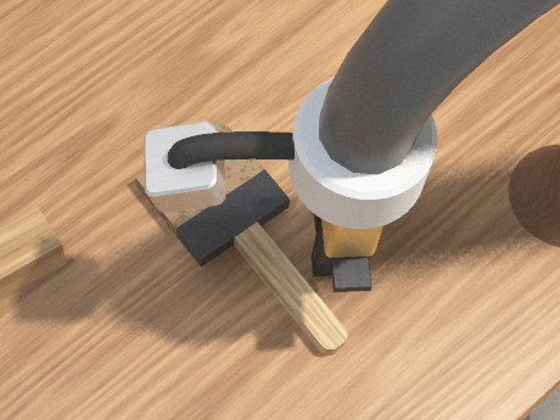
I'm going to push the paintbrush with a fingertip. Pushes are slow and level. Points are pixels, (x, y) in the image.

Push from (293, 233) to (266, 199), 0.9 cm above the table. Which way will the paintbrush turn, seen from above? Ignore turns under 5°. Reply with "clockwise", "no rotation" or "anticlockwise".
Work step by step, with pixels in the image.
In the image, it goes mostly up.
The center of mass is at (236, 221).
The push's line passes right of the center of mass.
Pushing up, right of the center of mass, turns it counterclockwise.
Answer: anticlockwise
